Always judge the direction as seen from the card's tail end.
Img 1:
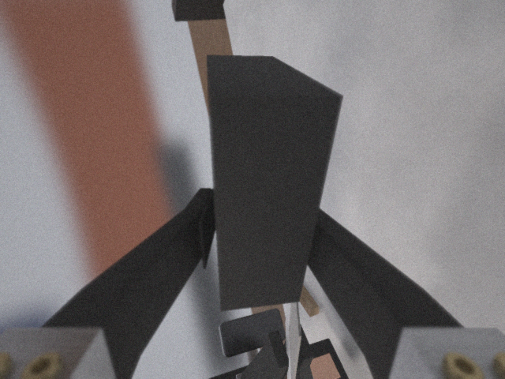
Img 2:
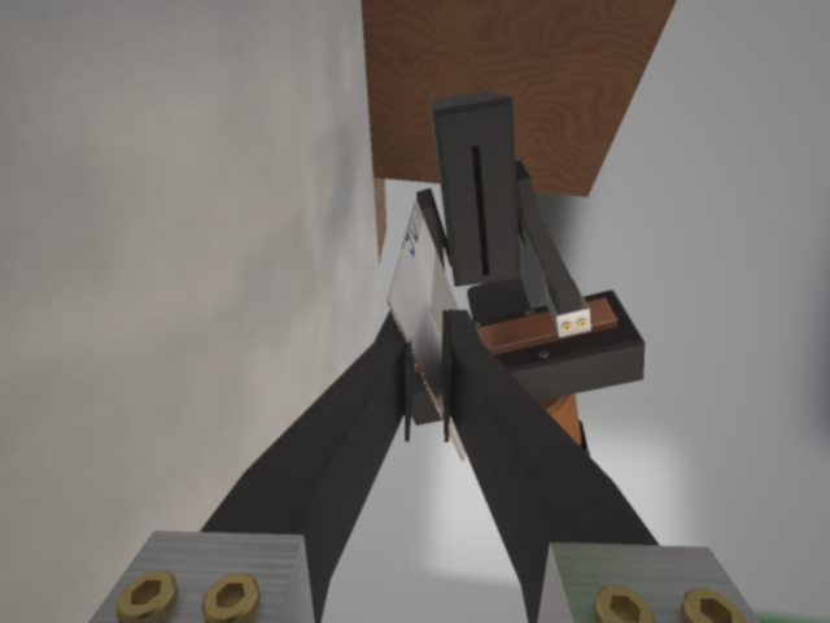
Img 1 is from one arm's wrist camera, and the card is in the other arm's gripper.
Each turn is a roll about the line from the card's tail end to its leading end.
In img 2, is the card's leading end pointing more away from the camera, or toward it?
away
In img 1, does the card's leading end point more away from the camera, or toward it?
toward
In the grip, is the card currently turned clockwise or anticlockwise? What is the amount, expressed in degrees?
anticlockwise, 21°
